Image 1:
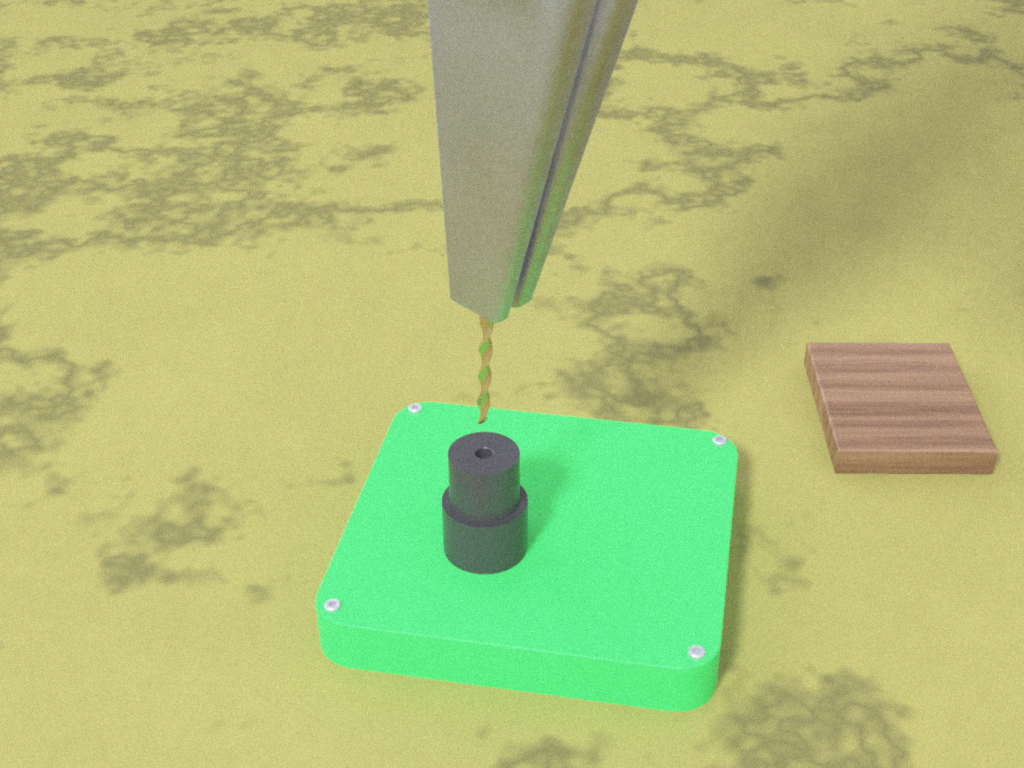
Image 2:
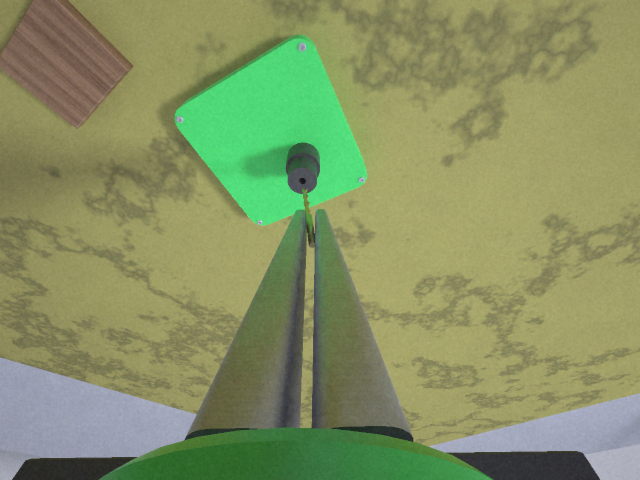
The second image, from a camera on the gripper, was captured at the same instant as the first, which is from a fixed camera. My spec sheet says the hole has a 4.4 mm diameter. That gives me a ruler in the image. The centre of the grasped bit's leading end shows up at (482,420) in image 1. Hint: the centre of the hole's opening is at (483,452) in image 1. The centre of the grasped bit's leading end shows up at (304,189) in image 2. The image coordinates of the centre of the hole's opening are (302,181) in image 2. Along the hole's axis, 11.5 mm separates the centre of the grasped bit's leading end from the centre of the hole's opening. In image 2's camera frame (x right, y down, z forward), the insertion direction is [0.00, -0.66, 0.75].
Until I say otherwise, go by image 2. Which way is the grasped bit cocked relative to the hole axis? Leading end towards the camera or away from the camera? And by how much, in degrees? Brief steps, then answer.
If it were straight, the grasped bit would be seen about 32° from end-on
It's seen about 25° from end-on
Its rear end leans 32 - 25 = 7° towards the camera, so its leading end points away from the camera
Answer: away, 7 deg
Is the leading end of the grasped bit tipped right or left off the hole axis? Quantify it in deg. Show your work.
Leading end at (304,189)
50 mm back along its center line: (311,237)
If it were straight, that would be at (302,249)
The difference has a component of 8.6 px right
At about 2.26 px/mm, that's 8.6 / 2.26 = 3.8 mm
Its rear end leans asin(3.8 / 50) = 4° that way, so its leading end points left
Answer: left, 4 deg
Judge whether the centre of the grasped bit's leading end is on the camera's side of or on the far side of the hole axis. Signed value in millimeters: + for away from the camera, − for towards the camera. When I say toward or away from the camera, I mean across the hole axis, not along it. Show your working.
Image 2: leading end at (304,189), hole at (302,181)
Image 1: leading end at (482,420), hole at (483,452)
Let g be the gap along the axis, d the offset away from image 2's camera, and s the offset to the right in image 2
s ≈ 1.8 mm
In image 2 it looks 4.6 mm out along the axis: 0.51 g + 0.86 d - 0.01 s = 4.6
In image 1 it looks 7.8 mm out along the axis: 0.8 g + 0.41 d - 0.44 s = 7.8
Solving: g = 11.5 mm, d = -1.4 mm
Answer: -1.4
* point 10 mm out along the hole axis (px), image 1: (483,420)
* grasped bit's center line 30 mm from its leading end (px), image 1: (486,326)
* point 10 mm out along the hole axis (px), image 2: (301,190)
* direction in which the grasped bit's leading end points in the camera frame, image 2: [-0.09, -0.56, 0.82]
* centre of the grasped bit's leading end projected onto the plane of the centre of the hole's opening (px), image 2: (305,179)
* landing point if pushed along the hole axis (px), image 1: (483,458)
